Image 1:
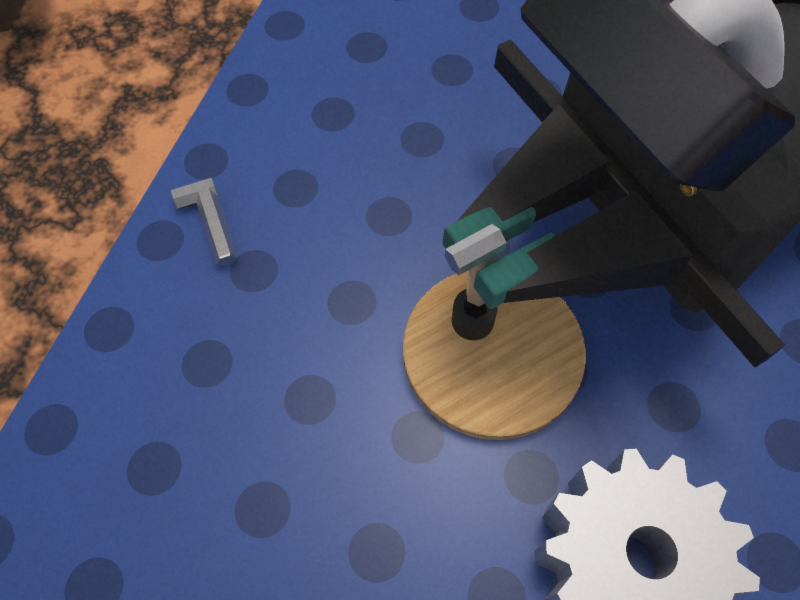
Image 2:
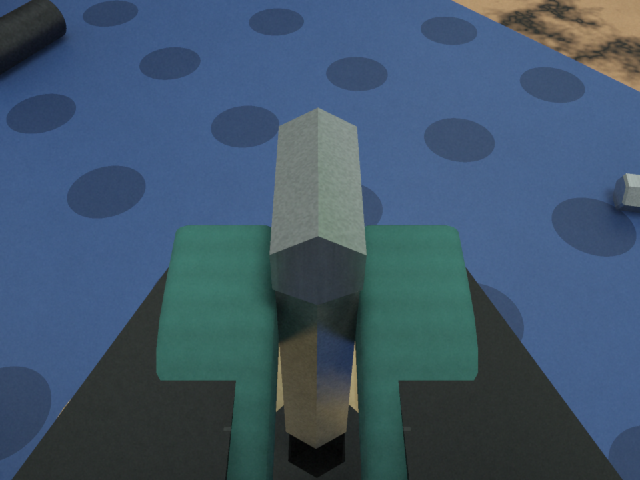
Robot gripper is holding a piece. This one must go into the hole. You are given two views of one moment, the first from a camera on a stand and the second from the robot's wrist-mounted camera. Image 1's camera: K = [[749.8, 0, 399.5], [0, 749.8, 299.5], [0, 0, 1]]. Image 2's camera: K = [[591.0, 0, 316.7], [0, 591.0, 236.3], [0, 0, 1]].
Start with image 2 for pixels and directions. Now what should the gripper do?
It's lined up and straight, so guide it straight in.
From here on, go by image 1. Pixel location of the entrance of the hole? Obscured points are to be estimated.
(475, 307)
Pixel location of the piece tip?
(477, 295)
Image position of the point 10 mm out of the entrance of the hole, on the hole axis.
(477, 293)
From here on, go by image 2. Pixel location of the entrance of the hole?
(316, 445)
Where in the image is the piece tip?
(316, 417)
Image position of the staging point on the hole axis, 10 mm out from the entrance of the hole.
(316, 410)
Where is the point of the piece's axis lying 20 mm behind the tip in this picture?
(316, 320)
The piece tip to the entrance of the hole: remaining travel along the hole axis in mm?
8.3 mm
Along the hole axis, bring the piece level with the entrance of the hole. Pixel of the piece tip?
(316, 445)
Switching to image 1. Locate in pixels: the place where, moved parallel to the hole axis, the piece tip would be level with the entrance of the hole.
(475, 307)
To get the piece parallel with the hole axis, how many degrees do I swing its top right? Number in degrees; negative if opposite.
1
